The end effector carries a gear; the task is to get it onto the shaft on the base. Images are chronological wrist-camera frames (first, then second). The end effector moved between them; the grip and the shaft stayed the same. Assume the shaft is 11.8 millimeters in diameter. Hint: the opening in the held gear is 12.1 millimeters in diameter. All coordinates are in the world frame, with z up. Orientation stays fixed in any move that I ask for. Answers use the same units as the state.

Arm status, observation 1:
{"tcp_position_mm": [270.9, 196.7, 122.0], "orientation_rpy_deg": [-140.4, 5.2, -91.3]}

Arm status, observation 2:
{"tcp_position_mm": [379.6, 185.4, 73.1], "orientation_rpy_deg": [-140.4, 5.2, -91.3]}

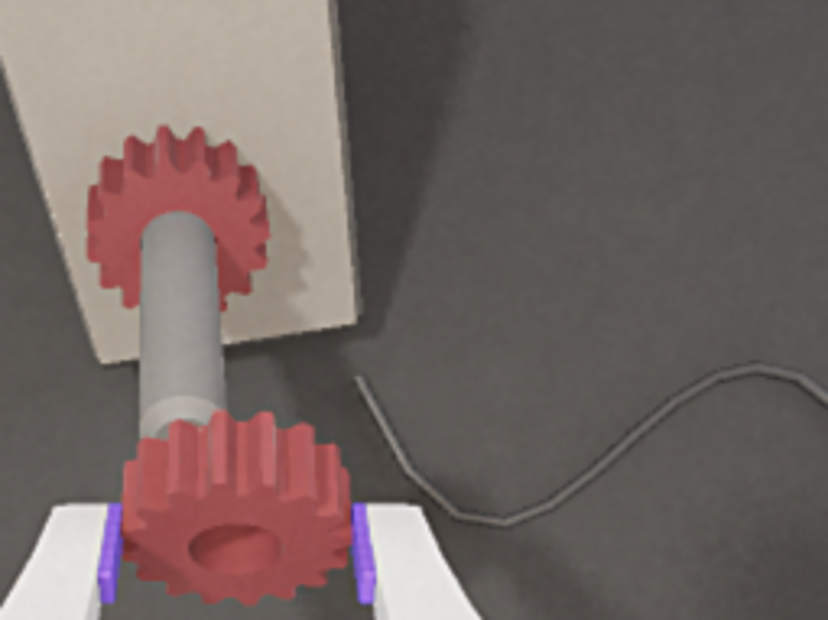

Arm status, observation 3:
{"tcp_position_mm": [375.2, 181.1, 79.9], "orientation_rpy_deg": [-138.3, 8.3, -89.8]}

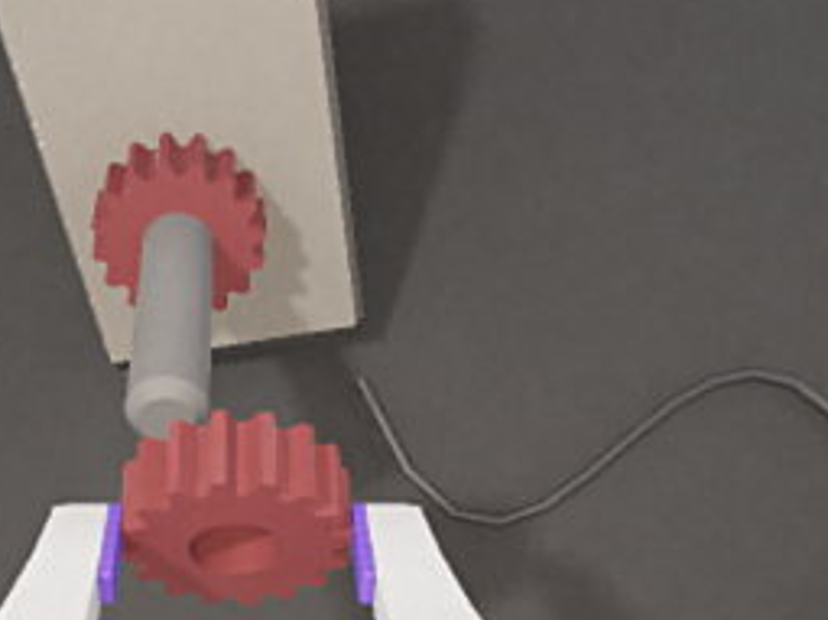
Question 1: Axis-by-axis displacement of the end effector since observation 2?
[-4.4, -4.3, 6.8]
